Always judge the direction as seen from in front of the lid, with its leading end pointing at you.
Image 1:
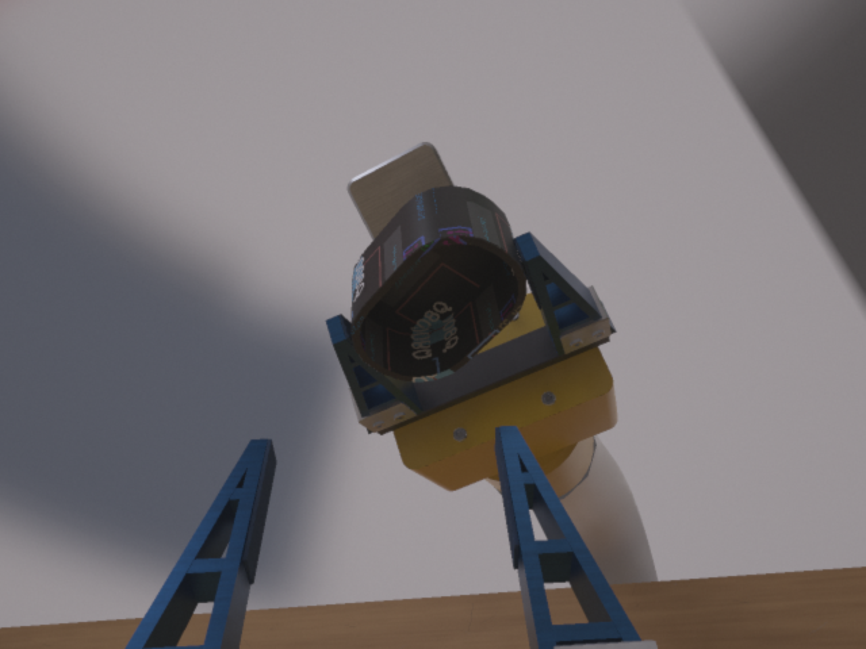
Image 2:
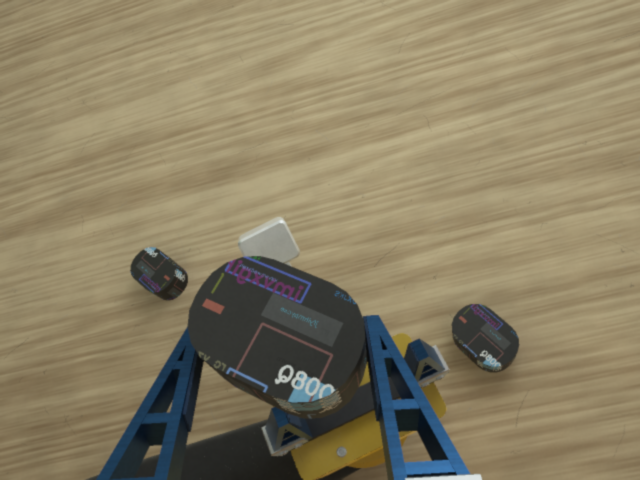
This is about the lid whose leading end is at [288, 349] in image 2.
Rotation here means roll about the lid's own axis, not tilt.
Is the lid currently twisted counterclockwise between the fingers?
yes
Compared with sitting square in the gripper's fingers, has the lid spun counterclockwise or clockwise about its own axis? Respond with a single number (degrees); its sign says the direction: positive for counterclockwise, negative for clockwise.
+29
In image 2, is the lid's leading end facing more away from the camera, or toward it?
away
